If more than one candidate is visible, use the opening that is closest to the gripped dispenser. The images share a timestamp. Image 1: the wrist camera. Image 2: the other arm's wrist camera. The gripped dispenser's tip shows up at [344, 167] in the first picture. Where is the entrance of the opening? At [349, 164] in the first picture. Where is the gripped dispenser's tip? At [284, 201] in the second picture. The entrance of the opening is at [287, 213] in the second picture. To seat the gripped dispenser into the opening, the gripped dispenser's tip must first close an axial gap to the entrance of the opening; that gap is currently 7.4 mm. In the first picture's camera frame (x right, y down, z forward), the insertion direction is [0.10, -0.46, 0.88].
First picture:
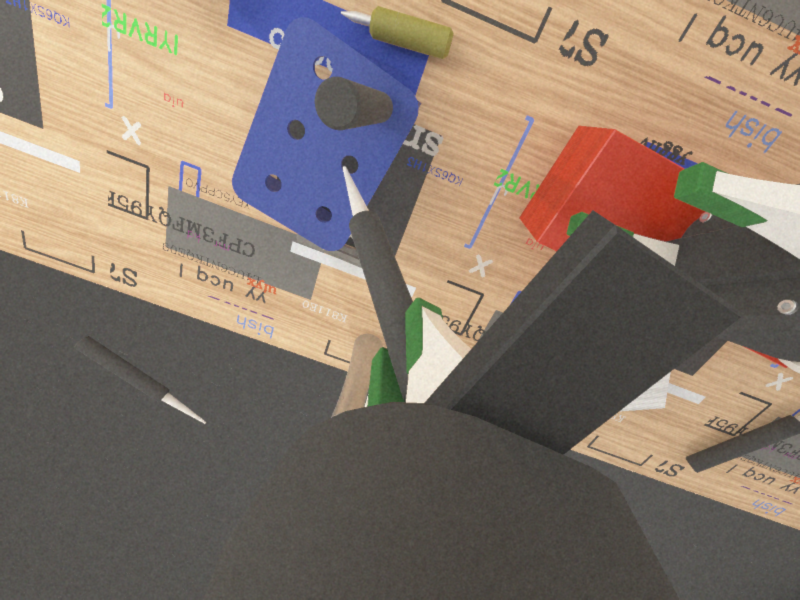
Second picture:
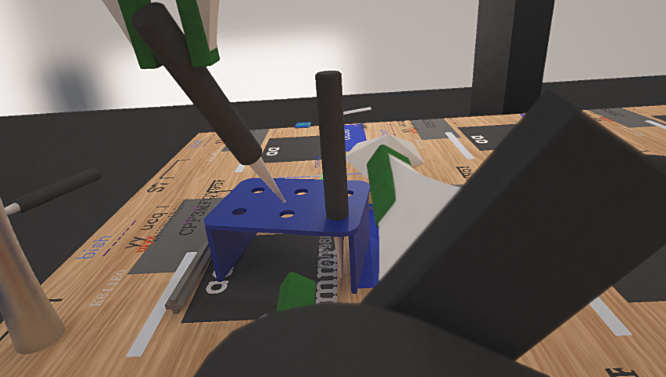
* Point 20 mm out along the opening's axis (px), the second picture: [283, 181]
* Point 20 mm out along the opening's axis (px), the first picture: [339, 170]
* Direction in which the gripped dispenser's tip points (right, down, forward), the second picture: [0.29, 0.55, 0.78]
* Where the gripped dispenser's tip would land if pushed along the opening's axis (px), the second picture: [285, 213]
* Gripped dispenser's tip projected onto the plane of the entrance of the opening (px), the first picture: [347, 165]
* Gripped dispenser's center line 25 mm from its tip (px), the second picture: [265, 176]

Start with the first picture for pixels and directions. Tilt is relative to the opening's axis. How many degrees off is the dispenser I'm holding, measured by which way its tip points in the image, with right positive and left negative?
-21°

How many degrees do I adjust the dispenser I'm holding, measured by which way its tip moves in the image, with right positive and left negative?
21°
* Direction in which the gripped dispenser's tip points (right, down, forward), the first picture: [-0.28, -0.75, 0.60]

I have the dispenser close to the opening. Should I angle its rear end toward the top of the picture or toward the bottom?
Top
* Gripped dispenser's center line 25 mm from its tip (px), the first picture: [355, 198]
